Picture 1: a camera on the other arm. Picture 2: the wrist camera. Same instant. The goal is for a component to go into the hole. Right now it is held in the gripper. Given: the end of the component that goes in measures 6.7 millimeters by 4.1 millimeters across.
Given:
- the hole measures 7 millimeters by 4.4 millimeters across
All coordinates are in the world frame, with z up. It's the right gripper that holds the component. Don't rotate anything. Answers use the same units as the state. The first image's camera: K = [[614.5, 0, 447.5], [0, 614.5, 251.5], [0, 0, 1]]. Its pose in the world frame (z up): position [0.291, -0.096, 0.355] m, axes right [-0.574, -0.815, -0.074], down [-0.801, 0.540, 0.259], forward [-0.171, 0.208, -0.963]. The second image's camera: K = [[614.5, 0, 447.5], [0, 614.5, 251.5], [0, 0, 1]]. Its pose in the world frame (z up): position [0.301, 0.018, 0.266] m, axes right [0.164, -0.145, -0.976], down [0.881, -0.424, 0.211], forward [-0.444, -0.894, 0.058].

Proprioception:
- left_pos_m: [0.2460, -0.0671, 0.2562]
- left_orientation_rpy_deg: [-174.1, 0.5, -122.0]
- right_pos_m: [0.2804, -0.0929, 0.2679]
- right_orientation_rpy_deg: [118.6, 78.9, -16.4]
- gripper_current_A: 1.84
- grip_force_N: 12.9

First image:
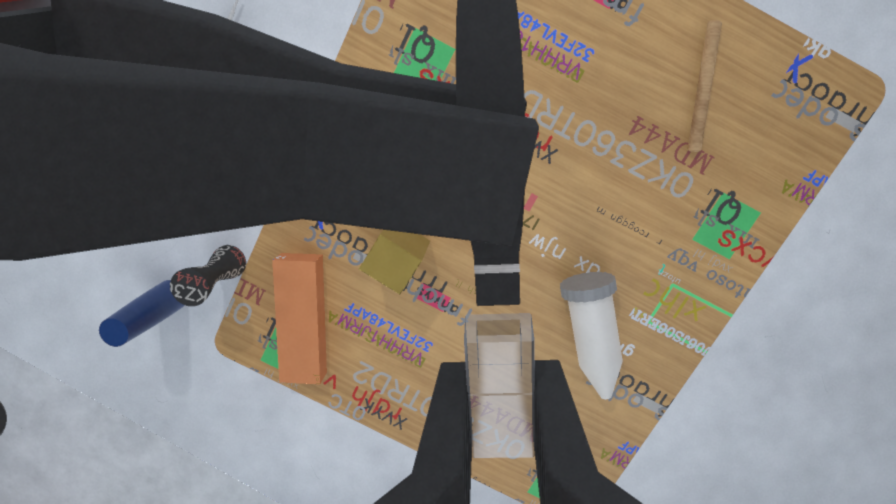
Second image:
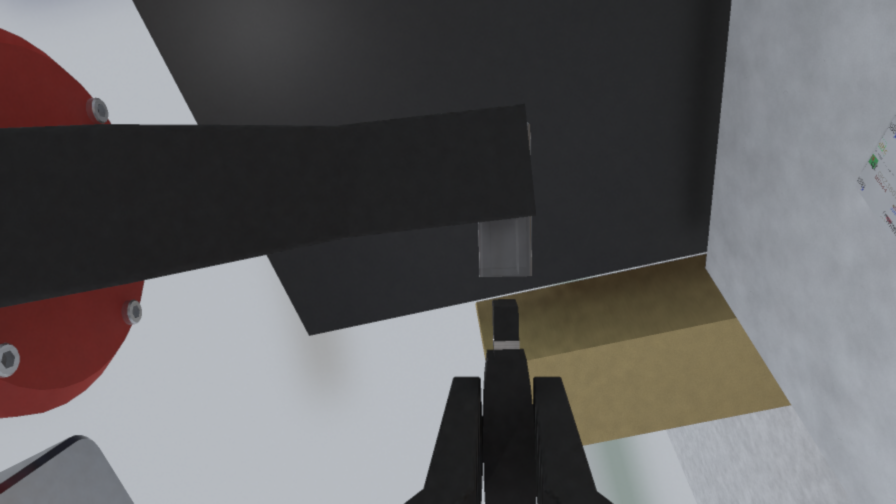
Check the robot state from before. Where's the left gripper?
[0.2460, -0.0671, 0.2562]
